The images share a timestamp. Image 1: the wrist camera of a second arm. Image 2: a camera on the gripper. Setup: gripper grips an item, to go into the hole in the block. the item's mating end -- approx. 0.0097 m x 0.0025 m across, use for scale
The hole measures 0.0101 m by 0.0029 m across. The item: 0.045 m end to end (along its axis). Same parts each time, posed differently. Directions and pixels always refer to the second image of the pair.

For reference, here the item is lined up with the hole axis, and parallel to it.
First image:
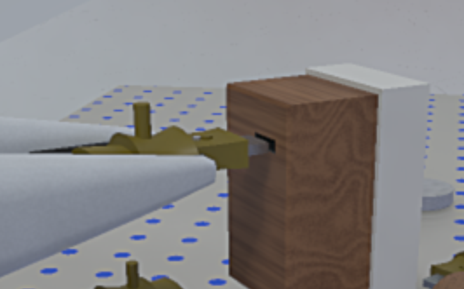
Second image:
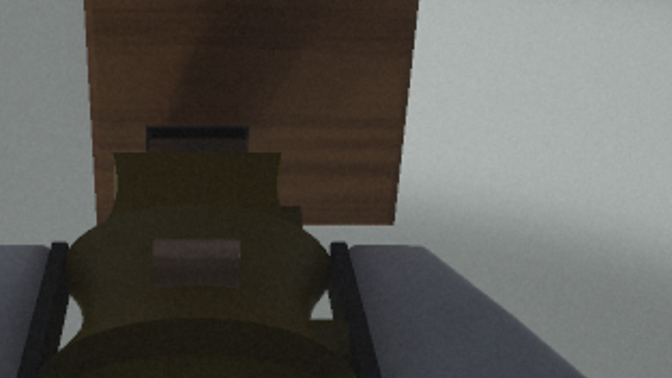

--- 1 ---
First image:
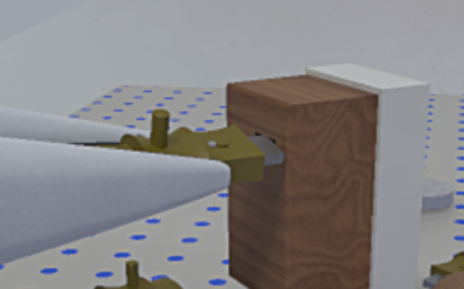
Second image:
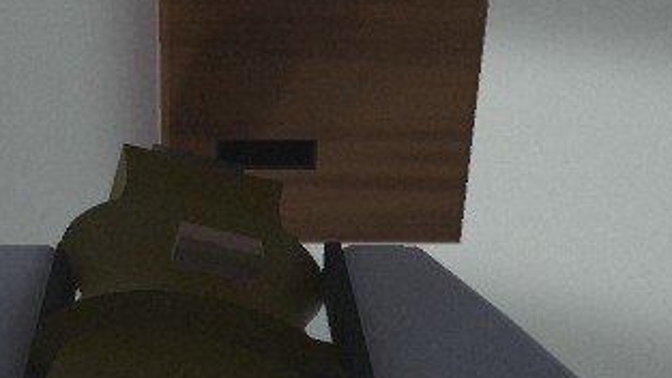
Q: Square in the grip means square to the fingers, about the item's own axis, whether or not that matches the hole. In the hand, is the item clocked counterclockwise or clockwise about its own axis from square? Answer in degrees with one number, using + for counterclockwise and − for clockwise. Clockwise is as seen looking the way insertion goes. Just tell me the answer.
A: -15
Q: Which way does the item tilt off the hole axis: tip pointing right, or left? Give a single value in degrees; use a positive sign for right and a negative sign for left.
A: 0
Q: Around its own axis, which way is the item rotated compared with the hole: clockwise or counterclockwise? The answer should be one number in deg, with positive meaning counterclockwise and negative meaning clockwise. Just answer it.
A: -15

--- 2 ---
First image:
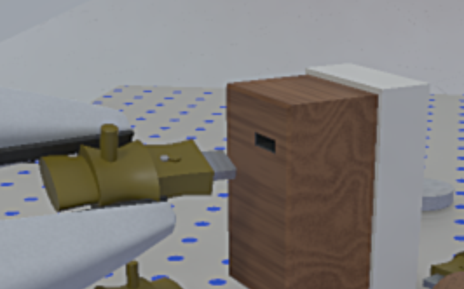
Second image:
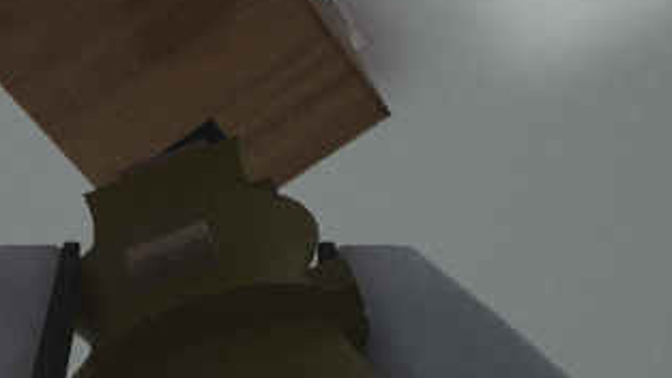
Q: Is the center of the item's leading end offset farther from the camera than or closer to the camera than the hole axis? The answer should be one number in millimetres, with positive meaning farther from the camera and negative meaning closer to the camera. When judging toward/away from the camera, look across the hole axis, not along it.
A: -3.8
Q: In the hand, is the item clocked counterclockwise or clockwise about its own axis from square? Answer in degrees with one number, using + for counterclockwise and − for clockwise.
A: 20
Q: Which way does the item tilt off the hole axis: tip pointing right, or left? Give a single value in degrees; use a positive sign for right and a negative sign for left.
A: -5
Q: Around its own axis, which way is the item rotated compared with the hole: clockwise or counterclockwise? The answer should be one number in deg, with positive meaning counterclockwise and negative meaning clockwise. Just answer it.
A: -17
